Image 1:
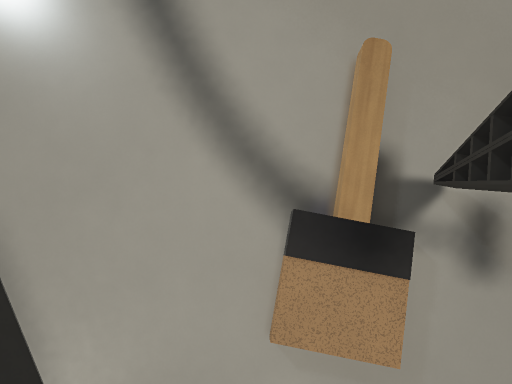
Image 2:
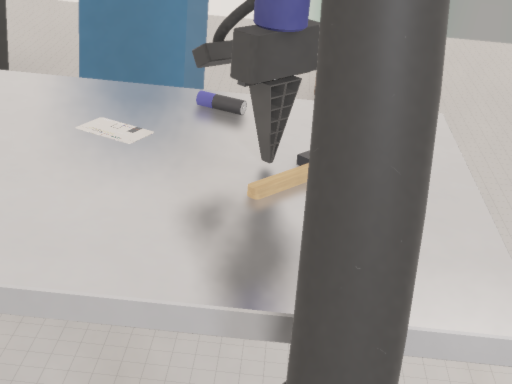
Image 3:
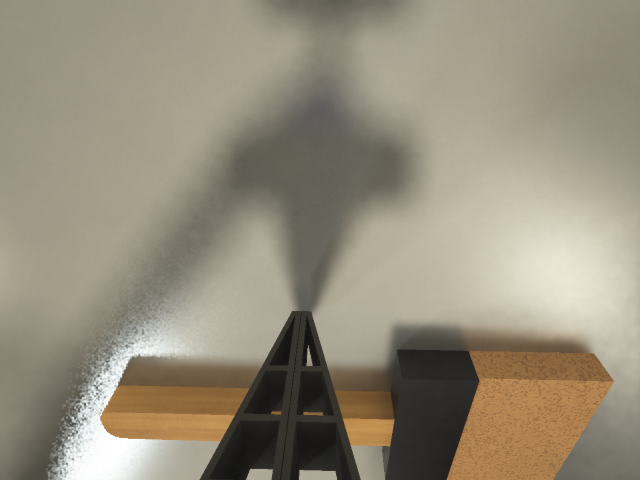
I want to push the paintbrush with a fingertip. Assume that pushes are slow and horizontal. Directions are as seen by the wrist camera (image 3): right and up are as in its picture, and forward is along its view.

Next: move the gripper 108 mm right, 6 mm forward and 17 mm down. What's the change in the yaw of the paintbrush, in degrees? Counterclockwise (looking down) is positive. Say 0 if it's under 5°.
0
